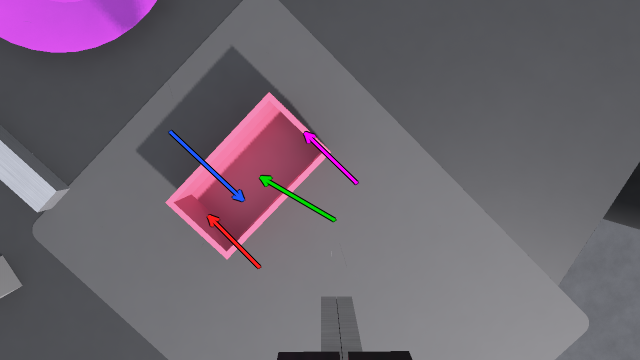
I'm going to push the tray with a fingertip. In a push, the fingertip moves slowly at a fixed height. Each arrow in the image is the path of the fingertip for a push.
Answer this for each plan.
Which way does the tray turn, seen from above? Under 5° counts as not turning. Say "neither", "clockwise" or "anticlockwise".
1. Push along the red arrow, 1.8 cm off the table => clockwise
